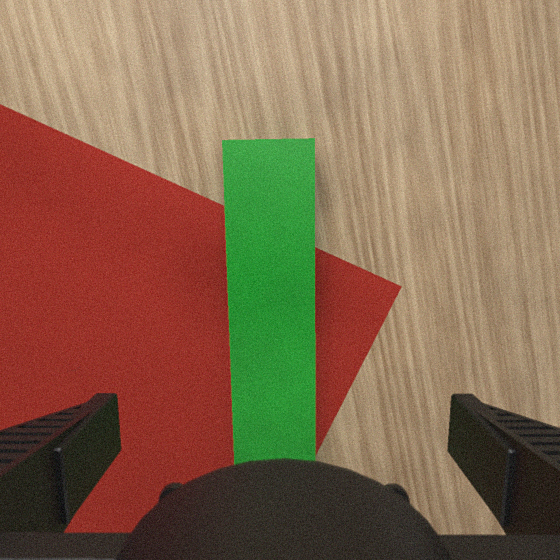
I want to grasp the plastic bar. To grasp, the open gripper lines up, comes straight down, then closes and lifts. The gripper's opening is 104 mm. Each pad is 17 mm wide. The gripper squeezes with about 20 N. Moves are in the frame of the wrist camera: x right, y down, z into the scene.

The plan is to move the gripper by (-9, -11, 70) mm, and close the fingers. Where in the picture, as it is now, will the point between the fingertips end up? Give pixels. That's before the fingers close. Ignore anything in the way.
(265, 347)

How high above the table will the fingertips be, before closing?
27 mm

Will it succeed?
No

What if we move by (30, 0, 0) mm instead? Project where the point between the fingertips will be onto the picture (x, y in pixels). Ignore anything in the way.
(377, 422)

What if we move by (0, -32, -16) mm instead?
(284, 326)

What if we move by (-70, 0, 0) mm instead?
(64, 422)

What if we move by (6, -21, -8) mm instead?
(305, 362)
